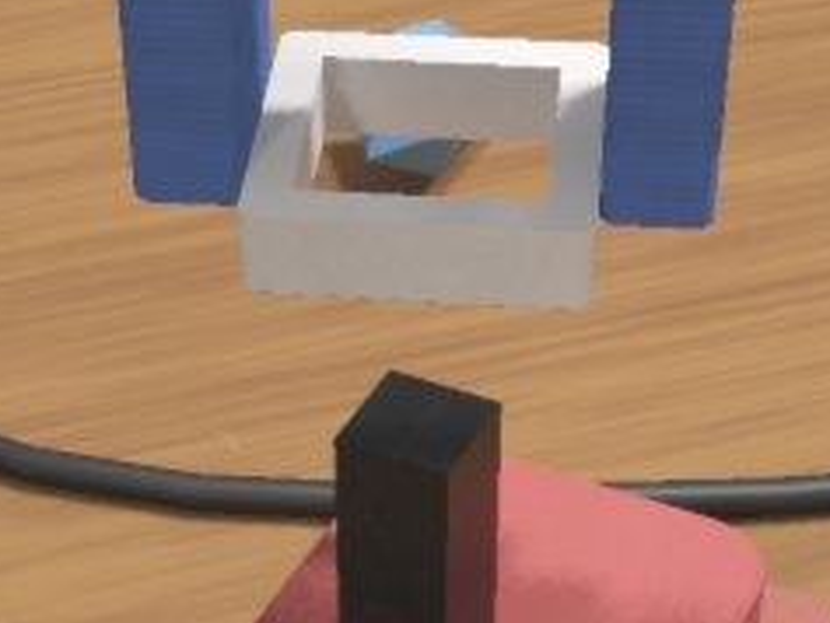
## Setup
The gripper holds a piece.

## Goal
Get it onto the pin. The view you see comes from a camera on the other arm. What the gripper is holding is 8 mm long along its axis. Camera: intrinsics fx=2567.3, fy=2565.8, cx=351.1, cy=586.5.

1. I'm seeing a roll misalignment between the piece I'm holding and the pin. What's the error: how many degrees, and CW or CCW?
21° CCW

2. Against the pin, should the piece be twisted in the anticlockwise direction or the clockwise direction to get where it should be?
clockwise

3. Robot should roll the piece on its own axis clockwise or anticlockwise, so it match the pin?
clockwise

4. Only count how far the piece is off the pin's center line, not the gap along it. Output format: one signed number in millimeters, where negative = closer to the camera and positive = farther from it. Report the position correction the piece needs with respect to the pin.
-21.1

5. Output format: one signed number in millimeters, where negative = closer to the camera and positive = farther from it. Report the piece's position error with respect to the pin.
21.1

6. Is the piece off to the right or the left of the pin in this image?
The right
